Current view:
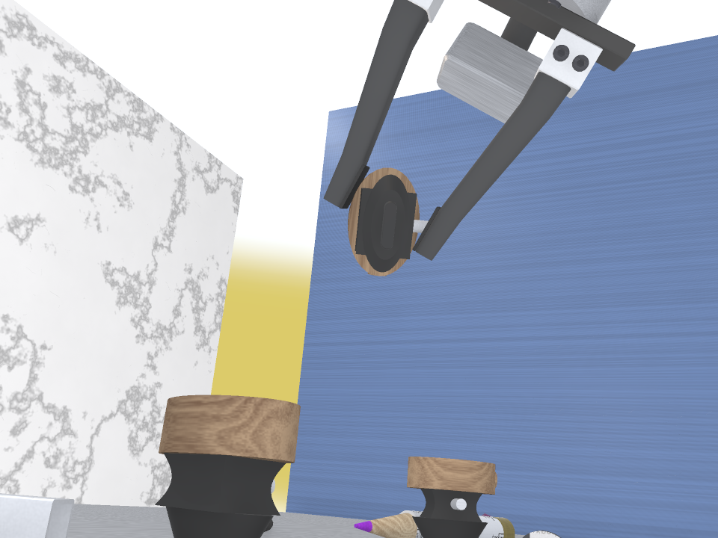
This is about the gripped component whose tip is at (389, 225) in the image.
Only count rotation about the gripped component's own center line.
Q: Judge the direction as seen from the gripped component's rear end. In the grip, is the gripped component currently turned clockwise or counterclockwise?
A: Clockwise
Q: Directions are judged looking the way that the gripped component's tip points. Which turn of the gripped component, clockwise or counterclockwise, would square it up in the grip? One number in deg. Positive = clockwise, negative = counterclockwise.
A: -24
